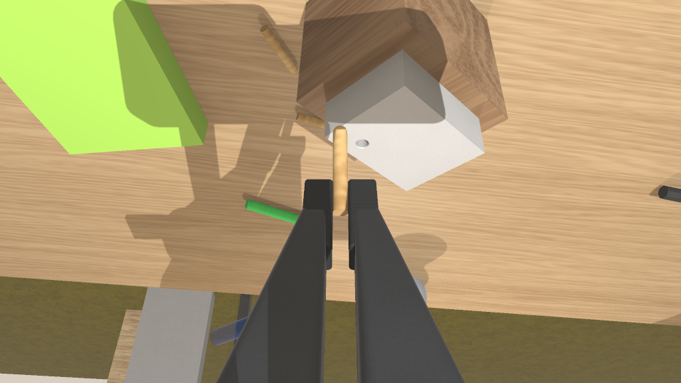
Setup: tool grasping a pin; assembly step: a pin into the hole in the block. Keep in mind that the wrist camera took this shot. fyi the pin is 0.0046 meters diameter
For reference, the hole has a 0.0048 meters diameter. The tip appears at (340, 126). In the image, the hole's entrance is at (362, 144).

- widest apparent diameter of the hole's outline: 12 px
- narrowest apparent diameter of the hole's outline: 8 px
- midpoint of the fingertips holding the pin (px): (340, 191)
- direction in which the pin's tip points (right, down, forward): [-0.01, -0.87, 0.49]
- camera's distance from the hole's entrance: 20.1 cm
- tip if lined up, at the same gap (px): (362, 177)
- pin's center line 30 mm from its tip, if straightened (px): (337, 205)
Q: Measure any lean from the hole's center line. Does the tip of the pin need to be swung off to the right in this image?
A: Yes.
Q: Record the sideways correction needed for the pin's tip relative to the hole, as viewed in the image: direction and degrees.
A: Right, 1.5°
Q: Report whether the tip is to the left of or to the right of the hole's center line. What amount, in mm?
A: left, 7.9 mm
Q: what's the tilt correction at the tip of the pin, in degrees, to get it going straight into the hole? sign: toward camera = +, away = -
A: -4.8°
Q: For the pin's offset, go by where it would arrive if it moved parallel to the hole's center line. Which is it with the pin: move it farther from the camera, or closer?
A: Move it farther from the camera, 27.9 mm.
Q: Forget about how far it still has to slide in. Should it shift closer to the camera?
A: No
